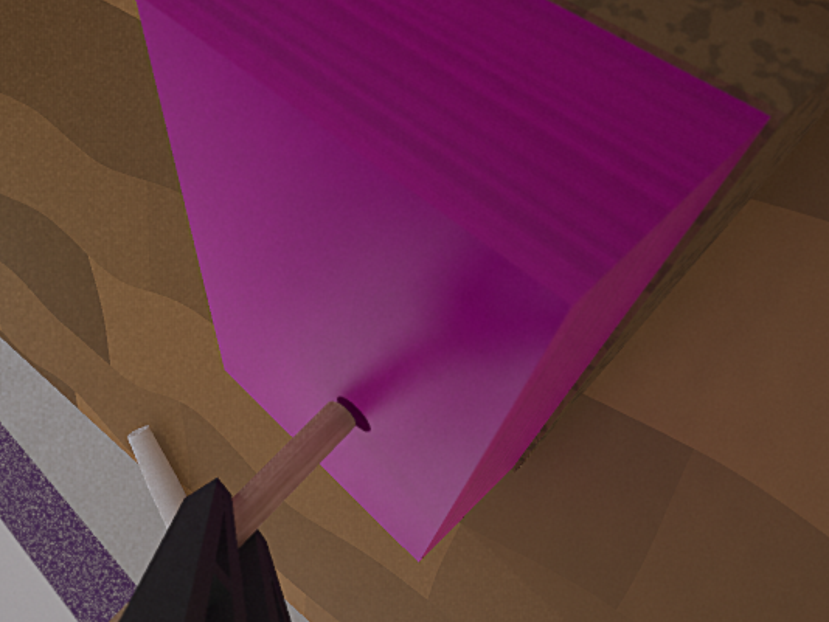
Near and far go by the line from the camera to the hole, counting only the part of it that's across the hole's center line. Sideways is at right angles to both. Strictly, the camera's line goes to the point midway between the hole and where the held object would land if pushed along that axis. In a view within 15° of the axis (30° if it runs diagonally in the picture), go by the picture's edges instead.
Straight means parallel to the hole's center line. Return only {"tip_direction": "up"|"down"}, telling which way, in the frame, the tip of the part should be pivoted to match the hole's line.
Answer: {"tip_direction": "down"}
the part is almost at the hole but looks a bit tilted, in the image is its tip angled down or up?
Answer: its tip is angled up.
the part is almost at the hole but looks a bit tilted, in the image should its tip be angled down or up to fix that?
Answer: its tip should be angled down.
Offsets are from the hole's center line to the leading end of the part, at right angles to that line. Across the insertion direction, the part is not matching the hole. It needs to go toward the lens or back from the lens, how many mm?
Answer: Toward the lens, 3 mm.
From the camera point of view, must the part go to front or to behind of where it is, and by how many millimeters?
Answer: To front, 3 mm
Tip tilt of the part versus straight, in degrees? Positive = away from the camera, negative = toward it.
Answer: +8°
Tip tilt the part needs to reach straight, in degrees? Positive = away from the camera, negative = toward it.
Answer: -8°
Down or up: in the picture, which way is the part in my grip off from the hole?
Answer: up
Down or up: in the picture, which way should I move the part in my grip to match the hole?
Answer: down
